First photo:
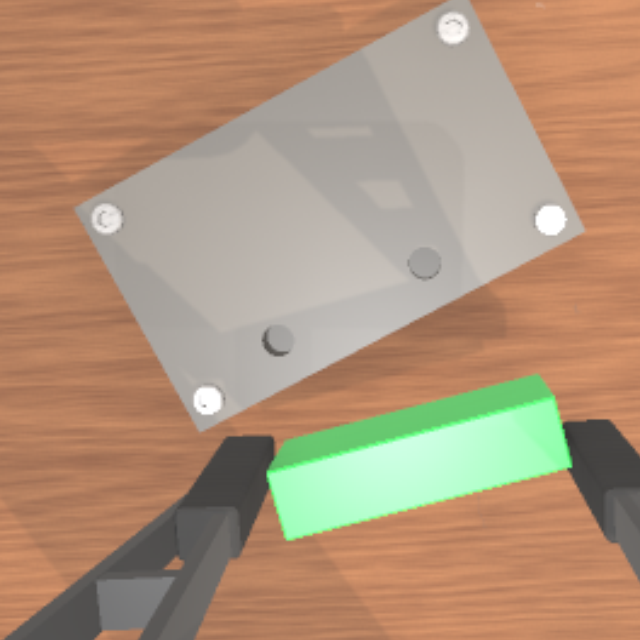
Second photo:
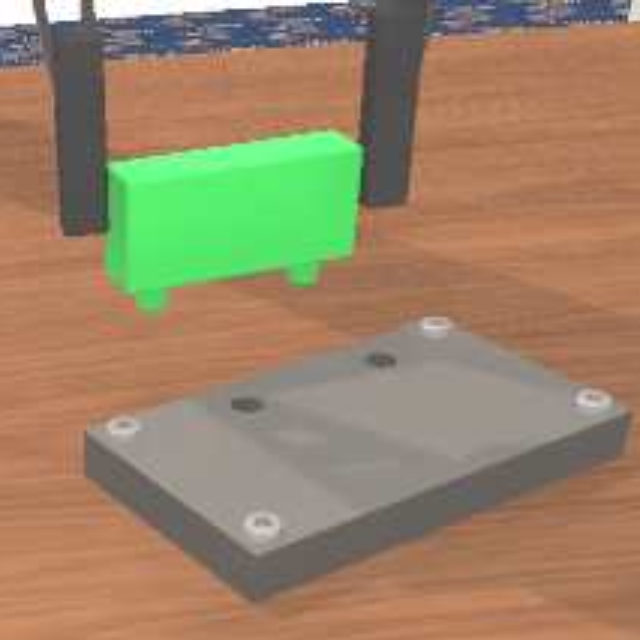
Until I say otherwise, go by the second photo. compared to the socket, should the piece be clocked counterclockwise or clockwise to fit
counterclockwise

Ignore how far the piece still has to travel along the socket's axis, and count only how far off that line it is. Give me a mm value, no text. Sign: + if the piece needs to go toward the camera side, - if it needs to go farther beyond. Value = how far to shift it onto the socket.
21

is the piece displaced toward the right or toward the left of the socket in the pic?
toward the left

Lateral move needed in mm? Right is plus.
19 mm

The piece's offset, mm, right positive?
-19 mm

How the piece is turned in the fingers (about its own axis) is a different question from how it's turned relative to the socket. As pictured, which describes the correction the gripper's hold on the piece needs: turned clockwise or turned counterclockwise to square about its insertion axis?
It needs to be turned clockwise.

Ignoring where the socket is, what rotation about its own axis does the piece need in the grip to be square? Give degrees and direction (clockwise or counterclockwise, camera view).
13° clockwise
